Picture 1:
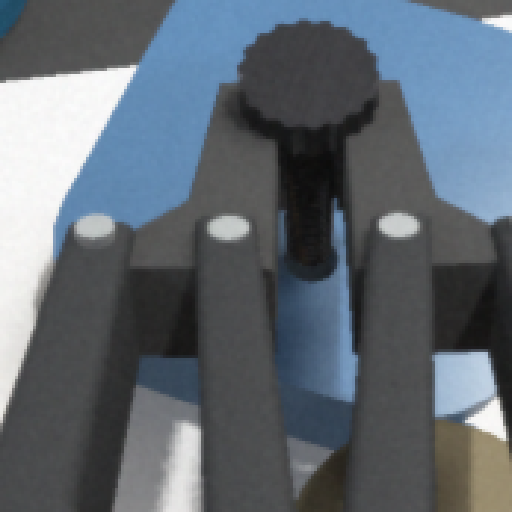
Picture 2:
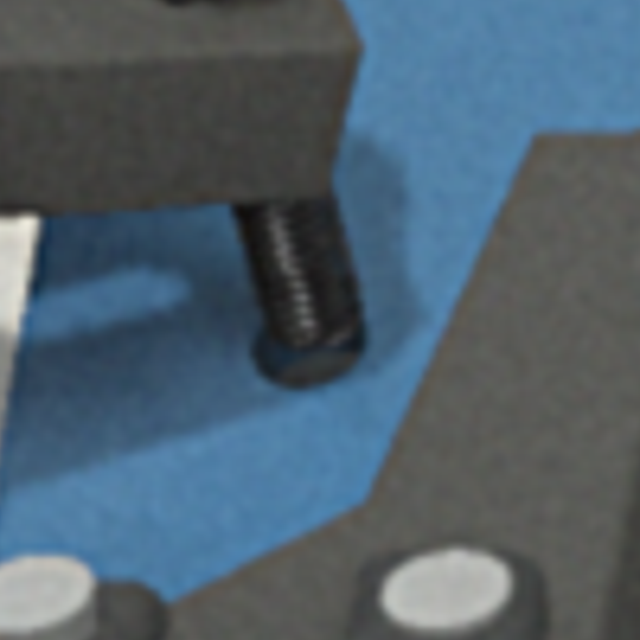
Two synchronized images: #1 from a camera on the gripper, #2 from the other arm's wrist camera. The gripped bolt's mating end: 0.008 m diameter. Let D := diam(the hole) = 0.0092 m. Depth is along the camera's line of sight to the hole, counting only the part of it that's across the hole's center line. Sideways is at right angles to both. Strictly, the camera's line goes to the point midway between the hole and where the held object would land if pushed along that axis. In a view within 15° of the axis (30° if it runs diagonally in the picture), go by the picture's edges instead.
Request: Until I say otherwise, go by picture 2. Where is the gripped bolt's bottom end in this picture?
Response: (315, 318)
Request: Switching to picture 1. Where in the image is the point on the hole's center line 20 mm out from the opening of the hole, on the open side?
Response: (321, 192)
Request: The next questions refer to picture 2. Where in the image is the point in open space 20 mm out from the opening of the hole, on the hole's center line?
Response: (262, 166)
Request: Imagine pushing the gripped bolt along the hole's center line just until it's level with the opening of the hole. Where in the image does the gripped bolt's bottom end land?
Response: (320, 335)
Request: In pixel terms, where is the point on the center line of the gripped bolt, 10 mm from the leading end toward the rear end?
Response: (289, 224)
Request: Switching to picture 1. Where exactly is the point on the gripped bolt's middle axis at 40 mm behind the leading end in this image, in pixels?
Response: (308, 98)
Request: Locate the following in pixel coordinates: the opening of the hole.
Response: (311, 258)
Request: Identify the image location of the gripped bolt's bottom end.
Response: (309, 247)
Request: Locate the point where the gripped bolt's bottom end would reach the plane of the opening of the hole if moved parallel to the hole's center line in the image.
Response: (308, 253)
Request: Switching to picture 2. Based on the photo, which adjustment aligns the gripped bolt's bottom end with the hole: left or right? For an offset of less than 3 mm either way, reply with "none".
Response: none
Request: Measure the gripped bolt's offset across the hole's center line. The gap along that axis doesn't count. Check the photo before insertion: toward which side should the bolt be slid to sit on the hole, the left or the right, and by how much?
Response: The left, 0.9 mm
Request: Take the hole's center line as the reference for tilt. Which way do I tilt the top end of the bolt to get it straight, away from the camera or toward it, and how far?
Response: Toward the camera, 4 degrees
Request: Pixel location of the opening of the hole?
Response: (309, 343)
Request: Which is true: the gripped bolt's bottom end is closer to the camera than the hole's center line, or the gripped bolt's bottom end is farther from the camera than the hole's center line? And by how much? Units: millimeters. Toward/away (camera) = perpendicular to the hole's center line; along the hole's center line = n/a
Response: Farther, 0.6 mm
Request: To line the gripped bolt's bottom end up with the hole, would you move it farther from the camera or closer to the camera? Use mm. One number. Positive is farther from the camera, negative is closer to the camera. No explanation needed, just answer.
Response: -0.6
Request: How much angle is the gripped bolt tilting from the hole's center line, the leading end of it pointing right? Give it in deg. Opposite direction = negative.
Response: 0
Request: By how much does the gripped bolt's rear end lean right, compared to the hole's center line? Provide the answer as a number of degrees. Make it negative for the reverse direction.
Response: 0
